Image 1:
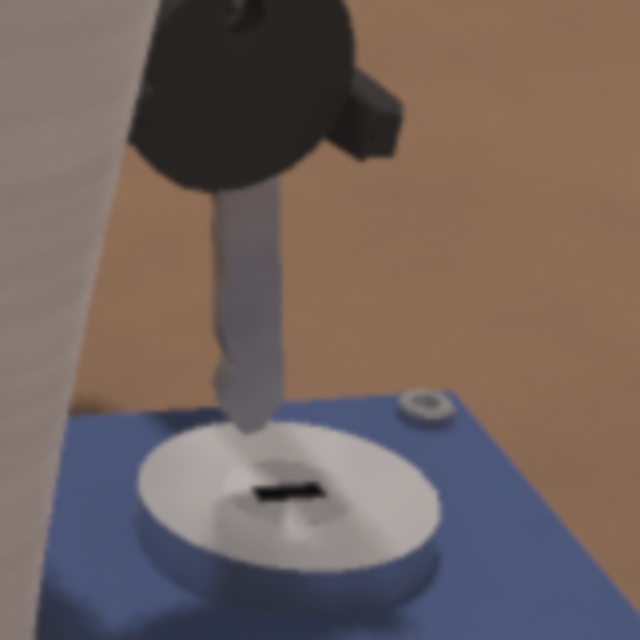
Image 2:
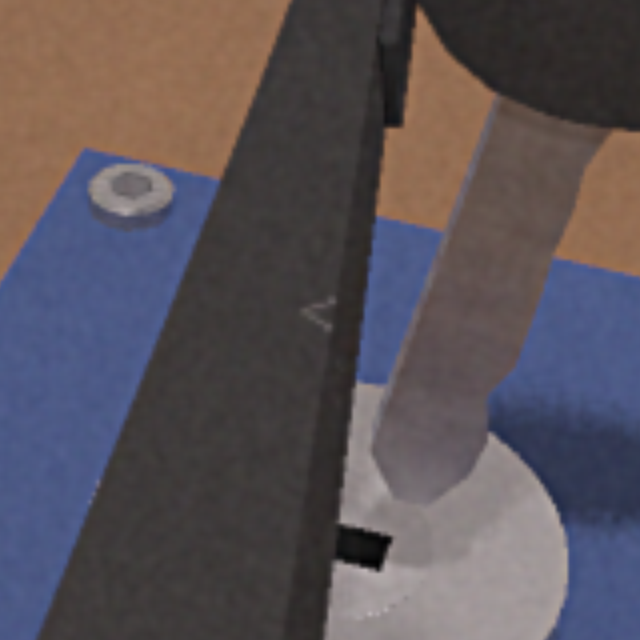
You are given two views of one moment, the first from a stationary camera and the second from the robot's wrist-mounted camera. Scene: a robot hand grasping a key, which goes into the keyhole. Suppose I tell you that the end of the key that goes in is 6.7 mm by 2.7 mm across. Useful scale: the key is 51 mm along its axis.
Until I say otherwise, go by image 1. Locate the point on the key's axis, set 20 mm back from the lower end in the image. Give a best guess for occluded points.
(242, 251)
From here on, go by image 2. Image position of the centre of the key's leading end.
(411, 487)
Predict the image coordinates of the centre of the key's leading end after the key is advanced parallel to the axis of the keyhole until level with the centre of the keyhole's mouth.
(397, 572)
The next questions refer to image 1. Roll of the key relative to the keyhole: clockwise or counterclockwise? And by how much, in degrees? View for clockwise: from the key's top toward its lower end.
9° counterclockwise
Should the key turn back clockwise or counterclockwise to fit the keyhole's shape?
clockwise
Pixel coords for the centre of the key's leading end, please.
(247, 426)
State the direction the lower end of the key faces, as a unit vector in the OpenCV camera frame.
[0.04, 0.90, 0.44]
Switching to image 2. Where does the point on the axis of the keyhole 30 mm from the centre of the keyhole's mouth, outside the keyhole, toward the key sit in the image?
(387, 145)
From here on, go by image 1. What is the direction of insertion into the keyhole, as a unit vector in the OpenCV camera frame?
[-0.08, 0.94, 0.32]
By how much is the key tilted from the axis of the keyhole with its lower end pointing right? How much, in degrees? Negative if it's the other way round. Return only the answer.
6
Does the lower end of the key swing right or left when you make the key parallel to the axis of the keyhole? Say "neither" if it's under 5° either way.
left
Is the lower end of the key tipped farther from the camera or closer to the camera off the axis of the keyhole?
farther
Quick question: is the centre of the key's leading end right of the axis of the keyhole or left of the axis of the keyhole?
left
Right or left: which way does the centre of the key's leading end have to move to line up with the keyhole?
right
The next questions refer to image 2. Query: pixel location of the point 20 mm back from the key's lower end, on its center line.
(516, 219)
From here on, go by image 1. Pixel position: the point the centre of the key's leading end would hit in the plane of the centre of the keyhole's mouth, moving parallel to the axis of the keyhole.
(240, 489)
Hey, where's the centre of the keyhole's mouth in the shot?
(288, 492)
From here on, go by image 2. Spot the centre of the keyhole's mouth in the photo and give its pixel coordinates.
(330, 540)
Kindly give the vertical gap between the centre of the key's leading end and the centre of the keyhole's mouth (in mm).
7.0
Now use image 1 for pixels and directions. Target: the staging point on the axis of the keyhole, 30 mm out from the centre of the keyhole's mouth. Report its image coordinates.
(320, 213)
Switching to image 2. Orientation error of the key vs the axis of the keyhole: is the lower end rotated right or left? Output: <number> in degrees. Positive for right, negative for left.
-10
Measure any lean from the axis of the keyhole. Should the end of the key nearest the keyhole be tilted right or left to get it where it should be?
right
